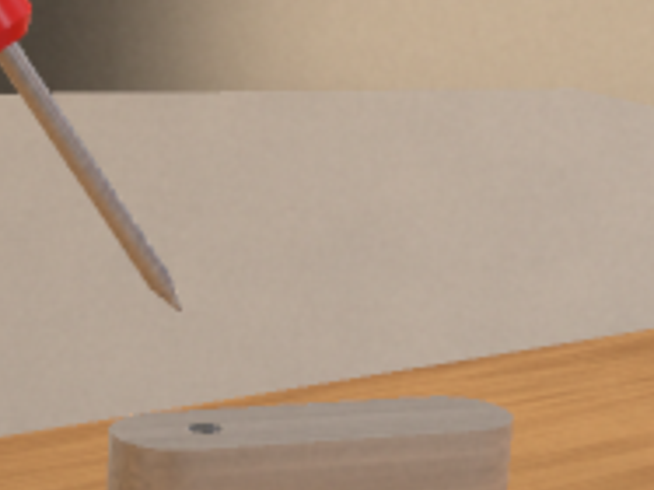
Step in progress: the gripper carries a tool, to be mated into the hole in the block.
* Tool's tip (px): (180, 311)
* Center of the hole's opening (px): (205, 428)
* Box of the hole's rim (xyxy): [187, 423, 223, 433]
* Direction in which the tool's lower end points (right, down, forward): [0.46, 0.82, 0.33]
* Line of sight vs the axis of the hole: 74 degrees
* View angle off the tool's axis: 75 degrees
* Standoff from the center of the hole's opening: 13.7 mm
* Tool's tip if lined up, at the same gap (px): (211, 312)
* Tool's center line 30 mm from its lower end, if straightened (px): (193, 49)
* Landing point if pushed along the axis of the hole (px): (173, 427)
